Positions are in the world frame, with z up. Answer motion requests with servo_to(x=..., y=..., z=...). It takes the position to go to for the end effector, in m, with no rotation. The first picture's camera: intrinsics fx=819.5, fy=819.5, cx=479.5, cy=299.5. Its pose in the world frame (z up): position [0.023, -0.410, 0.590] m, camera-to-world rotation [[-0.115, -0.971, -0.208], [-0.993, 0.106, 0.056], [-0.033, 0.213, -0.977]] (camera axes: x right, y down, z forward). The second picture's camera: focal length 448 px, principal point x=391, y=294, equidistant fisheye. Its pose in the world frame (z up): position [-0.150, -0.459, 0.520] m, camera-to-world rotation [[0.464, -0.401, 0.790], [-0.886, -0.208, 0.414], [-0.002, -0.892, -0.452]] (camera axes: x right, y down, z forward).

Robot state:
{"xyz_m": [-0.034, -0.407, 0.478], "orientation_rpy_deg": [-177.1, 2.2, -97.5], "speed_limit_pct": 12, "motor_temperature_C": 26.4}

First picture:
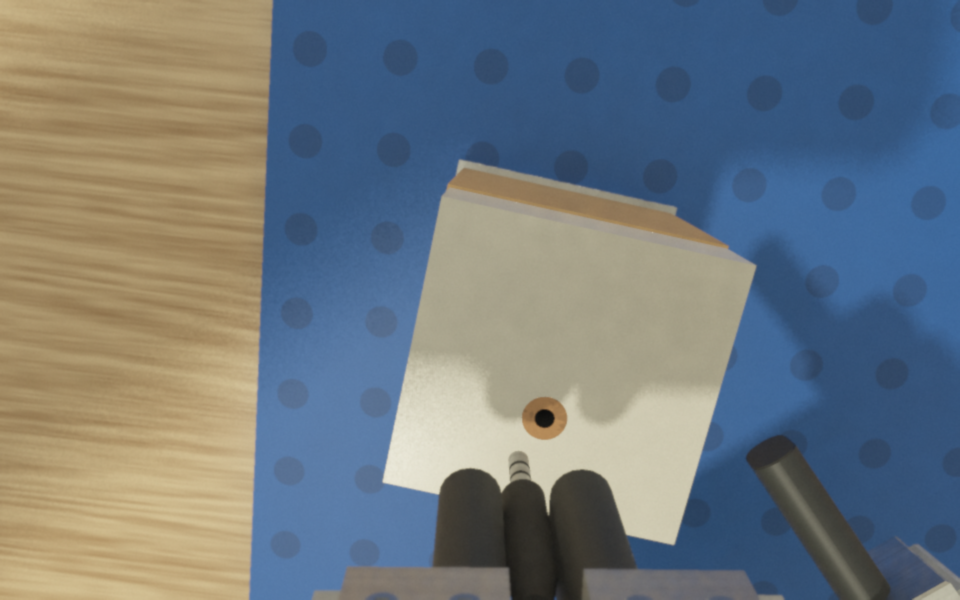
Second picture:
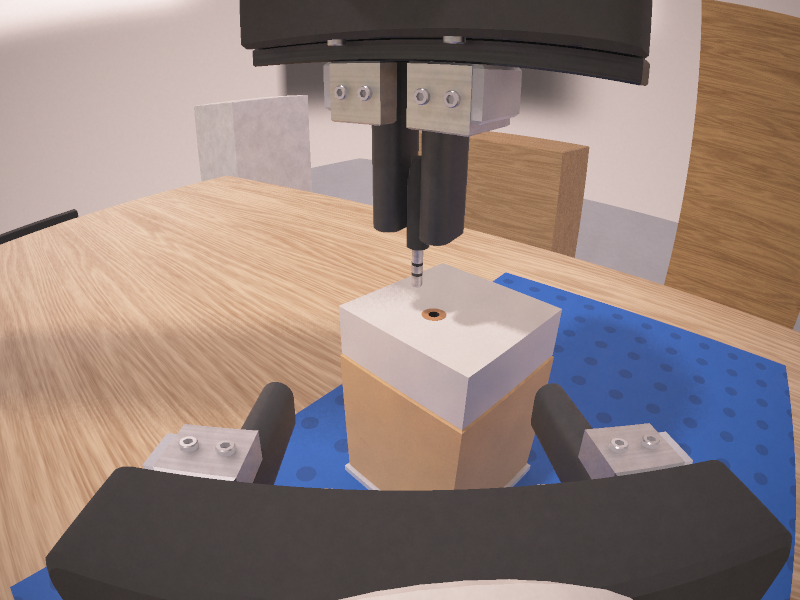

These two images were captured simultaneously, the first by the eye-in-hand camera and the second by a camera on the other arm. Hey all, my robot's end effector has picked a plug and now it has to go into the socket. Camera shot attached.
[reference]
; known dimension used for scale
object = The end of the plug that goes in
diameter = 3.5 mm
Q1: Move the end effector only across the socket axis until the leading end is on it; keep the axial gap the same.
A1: servo_to(x=-0.031, y=-0.412, z=0.478)
